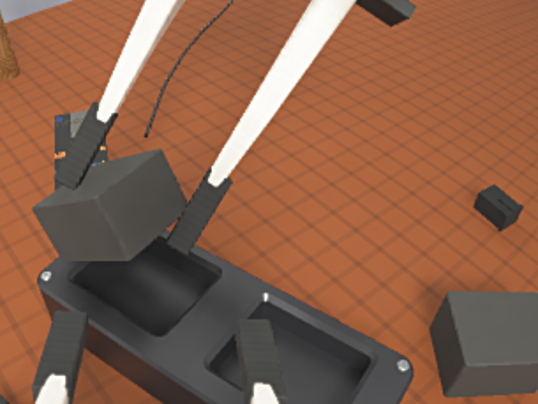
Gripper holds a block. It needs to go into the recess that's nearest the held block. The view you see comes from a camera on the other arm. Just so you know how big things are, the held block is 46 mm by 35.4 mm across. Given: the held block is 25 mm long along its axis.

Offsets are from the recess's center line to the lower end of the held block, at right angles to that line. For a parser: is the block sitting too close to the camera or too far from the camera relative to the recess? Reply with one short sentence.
It is too far from the camera.
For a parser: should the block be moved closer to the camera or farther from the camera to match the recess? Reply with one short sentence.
It should be moved closer to the camera.
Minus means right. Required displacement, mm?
-5.1 mm
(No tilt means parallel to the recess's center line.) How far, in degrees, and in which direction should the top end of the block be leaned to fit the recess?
18° to the right
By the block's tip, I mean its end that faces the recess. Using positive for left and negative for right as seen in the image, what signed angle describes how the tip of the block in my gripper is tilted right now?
-18°
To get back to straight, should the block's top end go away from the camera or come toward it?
Toward
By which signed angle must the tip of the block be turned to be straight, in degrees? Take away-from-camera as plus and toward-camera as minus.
+25°
